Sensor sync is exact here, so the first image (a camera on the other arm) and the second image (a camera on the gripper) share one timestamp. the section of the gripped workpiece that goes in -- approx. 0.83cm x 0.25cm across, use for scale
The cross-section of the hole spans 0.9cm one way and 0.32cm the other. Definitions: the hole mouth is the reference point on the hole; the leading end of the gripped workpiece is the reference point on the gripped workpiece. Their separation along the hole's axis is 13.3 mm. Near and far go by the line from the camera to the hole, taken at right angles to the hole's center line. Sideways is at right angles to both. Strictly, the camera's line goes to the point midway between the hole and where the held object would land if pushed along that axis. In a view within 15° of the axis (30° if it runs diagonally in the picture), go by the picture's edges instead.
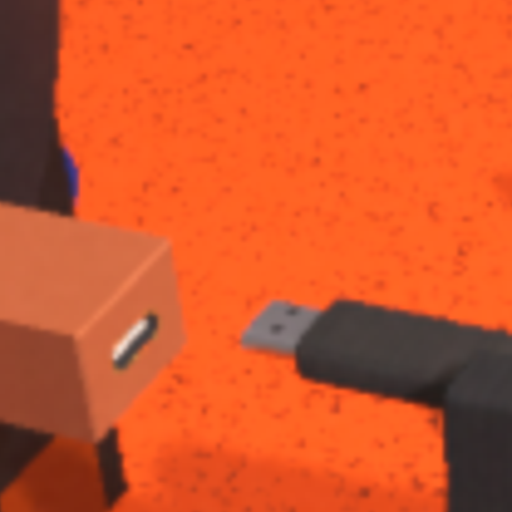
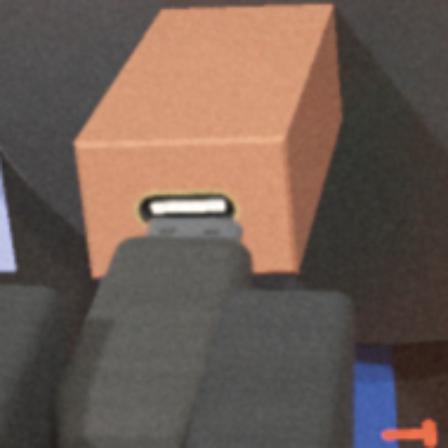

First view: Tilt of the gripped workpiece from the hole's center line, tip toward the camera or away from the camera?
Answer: Toward
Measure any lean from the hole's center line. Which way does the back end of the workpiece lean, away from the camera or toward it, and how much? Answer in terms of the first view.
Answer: Away from the camera, 2 degrees.
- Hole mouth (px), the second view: [187, 210]
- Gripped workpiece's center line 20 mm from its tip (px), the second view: [162, 330]
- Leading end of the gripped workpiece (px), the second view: [194, 230]
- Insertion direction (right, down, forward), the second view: [0.01, -0.43, 0.90]
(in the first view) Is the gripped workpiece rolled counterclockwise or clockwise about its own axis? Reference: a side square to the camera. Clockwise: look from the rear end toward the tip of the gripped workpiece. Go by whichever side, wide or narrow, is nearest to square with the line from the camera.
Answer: Counterclockwise
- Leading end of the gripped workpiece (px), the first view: [257, 324]
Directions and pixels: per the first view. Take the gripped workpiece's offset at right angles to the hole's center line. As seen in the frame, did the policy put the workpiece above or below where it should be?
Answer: Above
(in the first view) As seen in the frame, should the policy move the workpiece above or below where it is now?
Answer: Below
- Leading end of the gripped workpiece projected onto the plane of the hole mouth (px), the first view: [146, 300]
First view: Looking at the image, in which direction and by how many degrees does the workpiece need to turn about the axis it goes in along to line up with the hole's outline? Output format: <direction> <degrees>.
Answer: counterclockwise 4
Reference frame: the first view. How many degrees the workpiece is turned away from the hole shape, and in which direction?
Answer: 4° clockwise
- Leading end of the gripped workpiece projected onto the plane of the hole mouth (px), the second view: [217, 178]
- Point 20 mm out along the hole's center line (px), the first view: [303, 378]
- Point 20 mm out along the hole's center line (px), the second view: [148, 294]
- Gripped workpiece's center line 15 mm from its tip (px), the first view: [389, 352]
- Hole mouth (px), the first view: [135, 341]
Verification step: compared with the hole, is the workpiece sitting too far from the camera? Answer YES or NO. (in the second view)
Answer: NO
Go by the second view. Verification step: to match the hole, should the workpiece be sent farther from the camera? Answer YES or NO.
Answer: YES
